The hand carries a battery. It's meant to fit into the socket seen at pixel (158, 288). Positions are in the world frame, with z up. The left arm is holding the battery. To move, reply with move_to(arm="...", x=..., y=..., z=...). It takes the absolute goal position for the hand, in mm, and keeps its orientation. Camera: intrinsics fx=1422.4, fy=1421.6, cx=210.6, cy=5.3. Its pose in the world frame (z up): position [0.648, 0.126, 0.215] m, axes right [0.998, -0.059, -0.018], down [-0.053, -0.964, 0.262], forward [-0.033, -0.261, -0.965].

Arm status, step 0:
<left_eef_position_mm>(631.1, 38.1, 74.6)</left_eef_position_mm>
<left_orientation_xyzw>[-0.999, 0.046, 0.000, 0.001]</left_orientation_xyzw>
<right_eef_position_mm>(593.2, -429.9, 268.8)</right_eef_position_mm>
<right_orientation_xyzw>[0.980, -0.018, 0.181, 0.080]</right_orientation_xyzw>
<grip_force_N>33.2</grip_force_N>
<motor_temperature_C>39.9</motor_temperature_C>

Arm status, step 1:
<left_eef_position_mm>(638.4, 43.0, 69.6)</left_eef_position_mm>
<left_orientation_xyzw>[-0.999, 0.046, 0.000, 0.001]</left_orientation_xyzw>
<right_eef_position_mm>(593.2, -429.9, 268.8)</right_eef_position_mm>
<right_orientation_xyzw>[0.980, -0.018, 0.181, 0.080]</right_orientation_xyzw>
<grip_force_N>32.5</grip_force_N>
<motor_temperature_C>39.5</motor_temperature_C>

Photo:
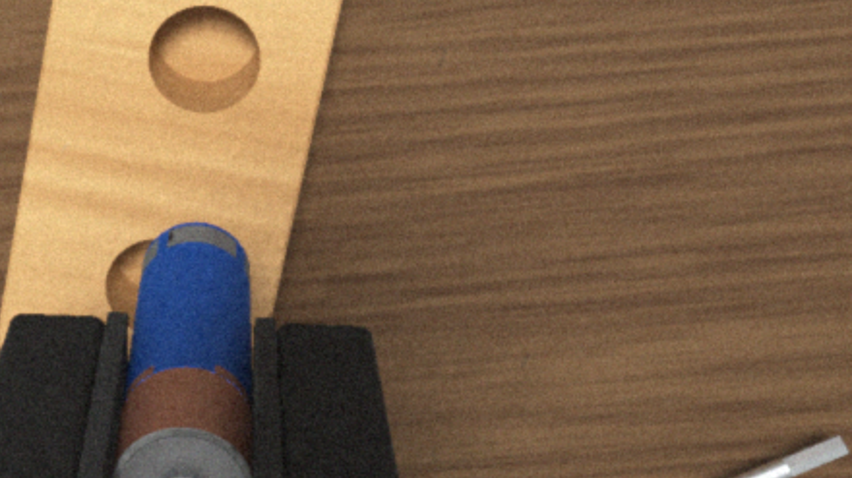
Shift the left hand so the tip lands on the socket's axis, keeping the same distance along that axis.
move_to(arm="left", x=630.9, y=27.3, z=69.6)

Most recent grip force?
32.5 N

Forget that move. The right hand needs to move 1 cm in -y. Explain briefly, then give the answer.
Now at (593.2, -429.9, 268.8)
Move by (0.0, -10.0, 0.0)
x: 593.2 + 0.0 = 593.2
y: -429.9 - 10.0 = -439.9
z: 268.8 + 0.0 = 268.8
Answer: move_to(arm="right", x=593.2, y=-439.9, z=268.8)
